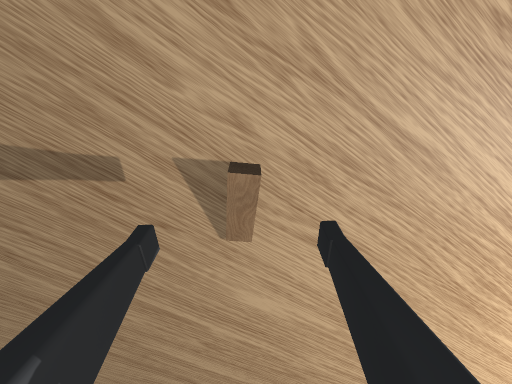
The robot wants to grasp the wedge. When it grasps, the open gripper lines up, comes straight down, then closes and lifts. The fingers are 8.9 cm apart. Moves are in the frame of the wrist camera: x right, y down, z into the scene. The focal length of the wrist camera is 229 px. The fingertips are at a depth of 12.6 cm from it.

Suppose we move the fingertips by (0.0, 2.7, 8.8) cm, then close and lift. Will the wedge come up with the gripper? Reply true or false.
false
